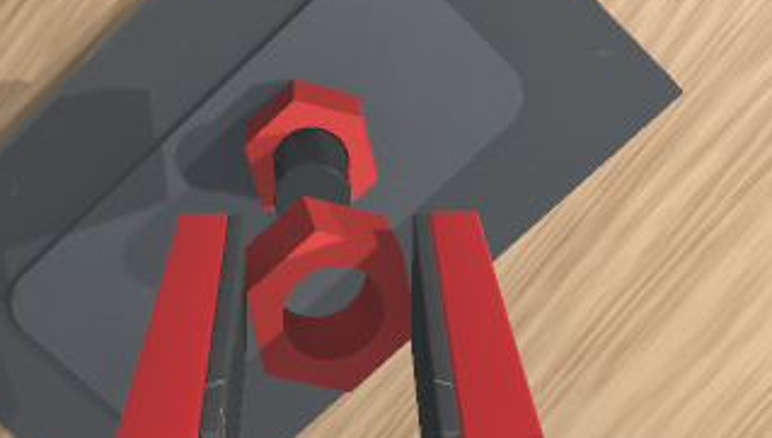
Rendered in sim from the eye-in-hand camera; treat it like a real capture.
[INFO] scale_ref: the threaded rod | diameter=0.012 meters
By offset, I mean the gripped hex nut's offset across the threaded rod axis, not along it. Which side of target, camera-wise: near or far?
Near.
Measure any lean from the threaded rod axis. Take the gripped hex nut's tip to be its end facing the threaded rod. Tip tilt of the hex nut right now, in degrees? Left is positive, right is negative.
+9.0°
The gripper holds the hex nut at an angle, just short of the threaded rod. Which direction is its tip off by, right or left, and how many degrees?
Left, 9.0 degrees
